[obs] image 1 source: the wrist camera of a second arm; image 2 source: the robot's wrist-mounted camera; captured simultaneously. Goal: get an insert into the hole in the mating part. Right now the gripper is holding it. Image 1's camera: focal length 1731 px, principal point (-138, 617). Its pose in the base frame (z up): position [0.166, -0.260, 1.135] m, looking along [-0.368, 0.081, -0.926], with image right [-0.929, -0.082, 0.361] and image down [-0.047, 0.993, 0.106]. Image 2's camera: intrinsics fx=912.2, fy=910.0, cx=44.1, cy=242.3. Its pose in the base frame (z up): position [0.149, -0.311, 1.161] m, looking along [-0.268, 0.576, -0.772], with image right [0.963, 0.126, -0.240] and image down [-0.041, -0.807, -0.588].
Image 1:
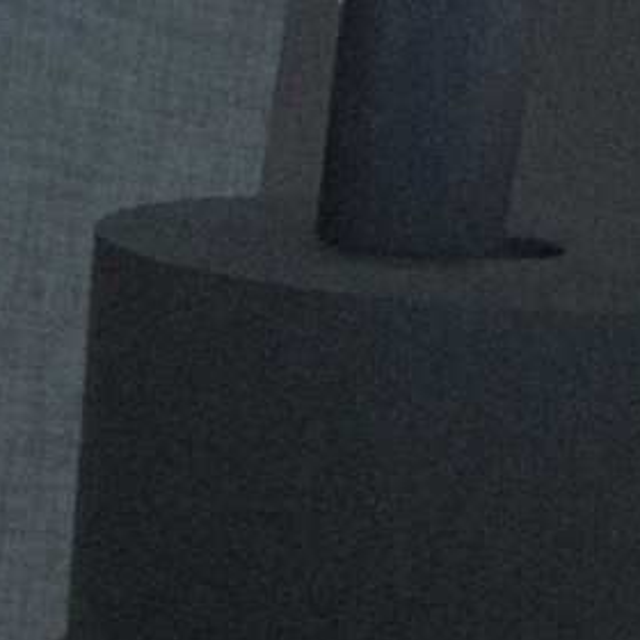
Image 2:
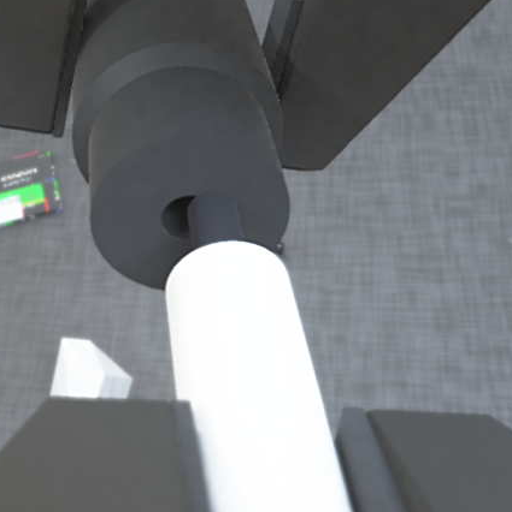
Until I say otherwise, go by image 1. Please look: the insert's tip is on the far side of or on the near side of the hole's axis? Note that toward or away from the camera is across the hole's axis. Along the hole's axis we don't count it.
near side
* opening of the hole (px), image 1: (458, 242)
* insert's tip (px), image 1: (407, 242)
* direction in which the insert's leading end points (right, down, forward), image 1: [-0.02, 0.93, 0.36]
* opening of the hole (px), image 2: (189, 218)
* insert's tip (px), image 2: (211, 209)
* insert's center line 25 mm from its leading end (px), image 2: (260, 469)
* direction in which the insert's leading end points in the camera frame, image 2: [0.03, -0.63, 0.78]
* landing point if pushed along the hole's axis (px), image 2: (211, 208)
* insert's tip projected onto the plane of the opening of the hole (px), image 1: (406, 249)
